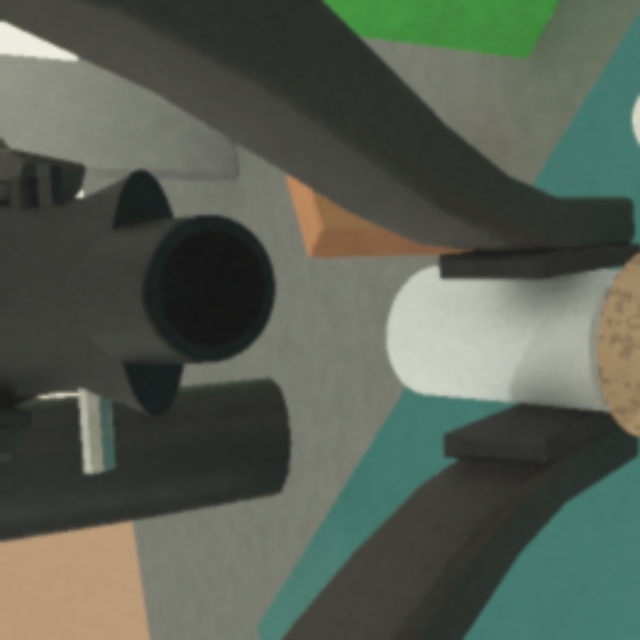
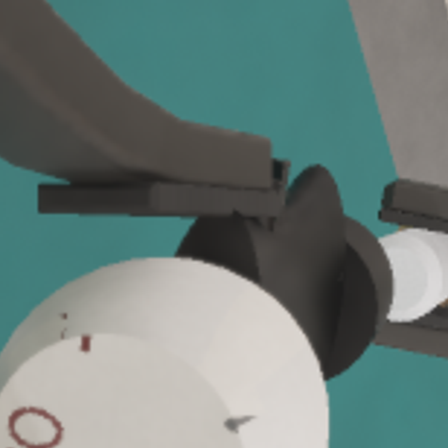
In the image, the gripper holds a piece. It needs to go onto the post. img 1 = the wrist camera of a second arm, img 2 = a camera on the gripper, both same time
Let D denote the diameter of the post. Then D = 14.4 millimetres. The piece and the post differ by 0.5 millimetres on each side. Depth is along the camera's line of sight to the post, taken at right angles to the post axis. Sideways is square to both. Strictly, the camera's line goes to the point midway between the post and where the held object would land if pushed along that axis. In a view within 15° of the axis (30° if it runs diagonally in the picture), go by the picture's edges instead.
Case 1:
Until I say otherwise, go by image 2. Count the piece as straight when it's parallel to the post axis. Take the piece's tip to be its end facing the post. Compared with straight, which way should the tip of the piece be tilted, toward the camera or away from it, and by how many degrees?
Toward the camera, 2°
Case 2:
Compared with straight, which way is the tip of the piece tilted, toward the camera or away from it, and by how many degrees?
Away from the camera, 2°
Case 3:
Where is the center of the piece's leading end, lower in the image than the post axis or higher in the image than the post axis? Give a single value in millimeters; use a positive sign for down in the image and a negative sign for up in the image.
-4
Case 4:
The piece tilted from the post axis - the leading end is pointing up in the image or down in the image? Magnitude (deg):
up, 6°
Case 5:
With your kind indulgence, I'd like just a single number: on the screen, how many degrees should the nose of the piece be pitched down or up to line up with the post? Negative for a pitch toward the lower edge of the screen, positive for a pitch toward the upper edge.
-6°
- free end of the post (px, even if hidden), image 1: [424, 329]
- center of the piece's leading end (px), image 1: [215, 288]
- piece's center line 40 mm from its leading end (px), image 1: [13, 301]
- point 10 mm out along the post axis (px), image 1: [360, 325]
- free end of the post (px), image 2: [396, 279]
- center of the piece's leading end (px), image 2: [319, 284]
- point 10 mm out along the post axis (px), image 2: [381, 286]
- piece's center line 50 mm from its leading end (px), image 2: [185, 403]
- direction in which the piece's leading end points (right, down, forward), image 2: [0.12, -0.16, 0.98]
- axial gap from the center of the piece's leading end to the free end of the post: 38 mm
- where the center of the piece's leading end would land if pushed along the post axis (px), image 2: [391, 255]
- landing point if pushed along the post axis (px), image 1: [433, 295]
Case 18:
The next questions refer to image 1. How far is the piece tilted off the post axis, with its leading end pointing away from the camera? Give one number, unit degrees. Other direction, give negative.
5
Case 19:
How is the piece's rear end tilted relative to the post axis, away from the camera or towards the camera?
towards
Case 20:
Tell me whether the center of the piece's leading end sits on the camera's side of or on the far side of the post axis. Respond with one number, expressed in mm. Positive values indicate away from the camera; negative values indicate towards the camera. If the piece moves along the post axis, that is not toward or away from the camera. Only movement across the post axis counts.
1
